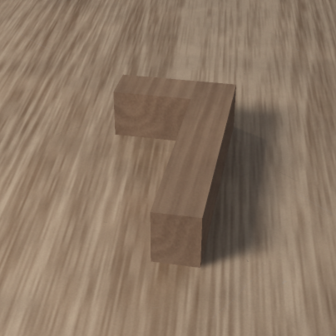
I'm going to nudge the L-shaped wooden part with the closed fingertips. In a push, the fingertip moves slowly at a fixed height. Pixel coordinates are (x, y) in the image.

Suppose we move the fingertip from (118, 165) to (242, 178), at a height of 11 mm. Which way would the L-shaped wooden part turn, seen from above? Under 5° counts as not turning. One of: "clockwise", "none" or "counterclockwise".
counterclockwise
